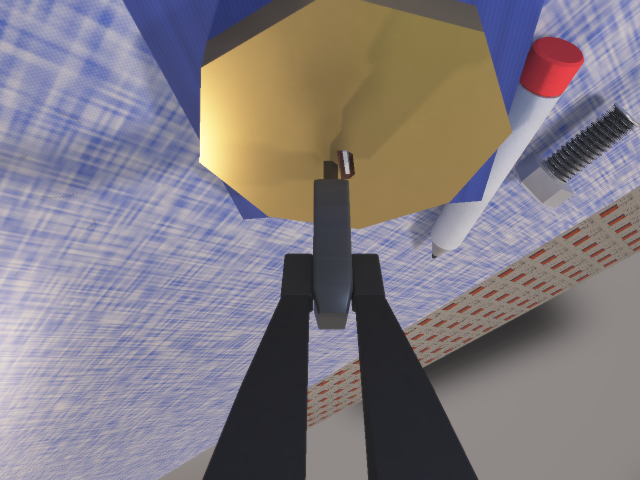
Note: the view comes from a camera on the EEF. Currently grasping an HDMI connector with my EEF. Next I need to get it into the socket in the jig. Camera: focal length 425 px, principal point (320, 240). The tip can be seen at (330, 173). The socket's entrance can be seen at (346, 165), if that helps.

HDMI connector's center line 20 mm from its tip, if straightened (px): (330, 226)
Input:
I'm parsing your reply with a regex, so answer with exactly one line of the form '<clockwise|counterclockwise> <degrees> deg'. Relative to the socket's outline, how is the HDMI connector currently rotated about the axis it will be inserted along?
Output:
clockwise 8.2 deg
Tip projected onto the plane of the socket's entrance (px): (330, 167)
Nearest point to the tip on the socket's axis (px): (346, 171)
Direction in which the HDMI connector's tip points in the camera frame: [0.00, -0.89, 0.47]
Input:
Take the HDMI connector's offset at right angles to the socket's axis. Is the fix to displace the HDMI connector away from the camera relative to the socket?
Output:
No
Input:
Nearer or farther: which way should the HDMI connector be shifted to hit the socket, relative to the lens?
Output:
Nearer
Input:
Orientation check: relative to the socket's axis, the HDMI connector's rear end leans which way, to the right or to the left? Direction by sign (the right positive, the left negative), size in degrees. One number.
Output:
0.0
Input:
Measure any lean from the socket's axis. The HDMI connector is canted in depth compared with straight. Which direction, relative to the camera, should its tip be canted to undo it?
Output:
Away from the camera
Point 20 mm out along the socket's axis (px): (348, 216)
